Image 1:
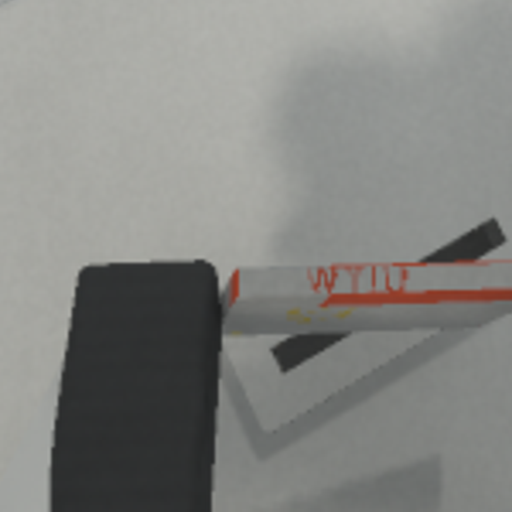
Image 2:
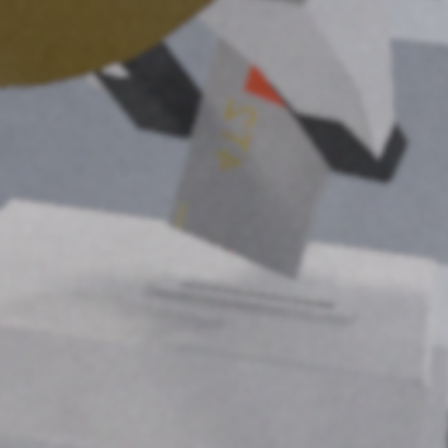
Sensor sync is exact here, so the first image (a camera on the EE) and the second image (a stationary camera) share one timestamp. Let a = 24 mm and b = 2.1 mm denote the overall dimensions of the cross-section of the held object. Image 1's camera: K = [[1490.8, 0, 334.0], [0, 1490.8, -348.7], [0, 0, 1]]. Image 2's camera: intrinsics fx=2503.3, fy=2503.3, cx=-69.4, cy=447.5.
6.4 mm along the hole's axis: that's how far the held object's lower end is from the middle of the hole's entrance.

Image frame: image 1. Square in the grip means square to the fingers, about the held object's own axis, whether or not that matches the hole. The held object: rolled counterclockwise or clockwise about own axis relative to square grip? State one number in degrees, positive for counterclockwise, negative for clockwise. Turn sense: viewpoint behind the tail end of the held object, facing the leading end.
+0.3
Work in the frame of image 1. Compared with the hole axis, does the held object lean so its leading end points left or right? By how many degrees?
Left, 7.1 degrees
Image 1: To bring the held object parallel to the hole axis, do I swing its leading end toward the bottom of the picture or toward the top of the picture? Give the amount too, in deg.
Up, 3.7 degrees
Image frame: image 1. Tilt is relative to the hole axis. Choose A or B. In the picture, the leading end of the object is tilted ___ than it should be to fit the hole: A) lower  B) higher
A
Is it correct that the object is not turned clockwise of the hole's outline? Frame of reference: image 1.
No
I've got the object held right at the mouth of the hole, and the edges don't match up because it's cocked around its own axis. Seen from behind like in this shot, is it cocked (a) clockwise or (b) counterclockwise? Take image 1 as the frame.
a
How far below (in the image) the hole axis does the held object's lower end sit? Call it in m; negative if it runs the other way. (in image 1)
+0.0024
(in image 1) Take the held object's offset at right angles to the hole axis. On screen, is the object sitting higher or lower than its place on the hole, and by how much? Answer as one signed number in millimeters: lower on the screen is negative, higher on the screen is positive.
-2.4 mm
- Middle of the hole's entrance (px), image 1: [390, 293]
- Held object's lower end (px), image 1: [344, 319]
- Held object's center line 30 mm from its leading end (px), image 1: [398, 281]
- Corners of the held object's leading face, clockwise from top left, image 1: [211, 311], [473, 303], [475, 328], [211, 337]
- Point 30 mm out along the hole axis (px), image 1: [404, 279]
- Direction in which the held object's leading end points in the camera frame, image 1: [-0.12, 0.48, 0.87]
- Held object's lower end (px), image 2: [231, 251]
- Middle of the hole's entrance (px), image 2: [257, 294]
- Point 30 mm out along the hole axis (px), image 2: [283, 111]
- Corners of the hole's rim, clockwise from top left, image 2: [182, 281], [334, 303], [333, 308], [180, 285]
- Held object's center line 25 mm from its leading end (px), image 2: [274, 102]
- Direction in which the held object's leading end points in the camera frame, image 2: [-0.23, 0.90, 0.36]
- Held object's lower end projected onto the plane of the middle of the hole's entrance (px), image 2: [226, 290]
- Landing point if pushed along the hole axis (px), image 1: [344, 321]
